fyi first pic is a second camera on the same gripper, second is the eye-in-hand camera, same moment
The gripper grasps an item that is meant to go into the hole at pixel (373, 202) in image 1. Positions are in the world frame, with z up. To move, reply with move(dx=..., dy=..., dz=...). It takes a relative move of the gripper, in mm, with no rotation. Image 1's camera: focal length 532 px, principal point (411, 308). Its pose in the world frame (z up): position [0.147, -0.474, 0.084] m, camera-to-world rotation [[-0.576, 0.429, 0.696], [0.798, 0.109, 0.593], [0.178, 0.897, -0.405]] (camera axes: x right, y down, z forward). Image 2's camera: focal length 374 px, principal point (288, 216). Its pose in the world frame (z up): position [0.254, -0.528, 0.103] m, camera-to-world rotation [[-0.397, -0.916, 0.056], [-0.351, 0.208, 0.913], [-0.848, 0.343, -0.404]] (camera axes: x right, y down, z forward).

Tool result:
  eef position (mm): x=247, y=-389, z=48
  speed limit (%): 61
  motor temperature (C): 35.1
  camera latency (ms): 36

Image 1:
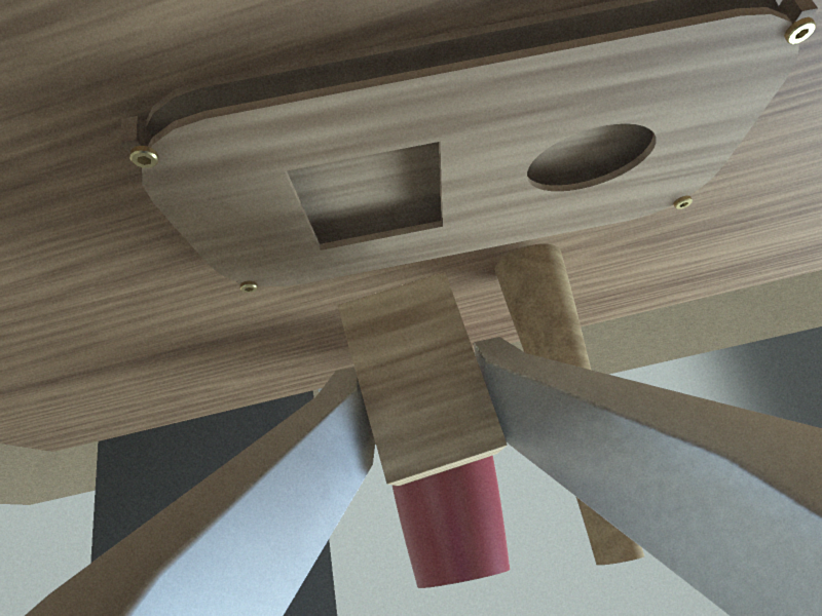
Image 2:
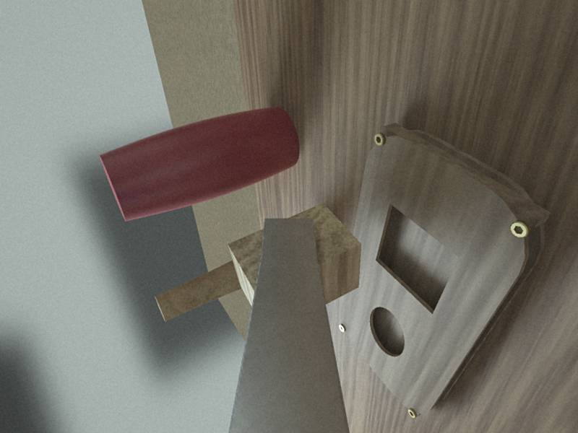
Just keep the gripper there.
move(dx=0, dy=0, dz=0)
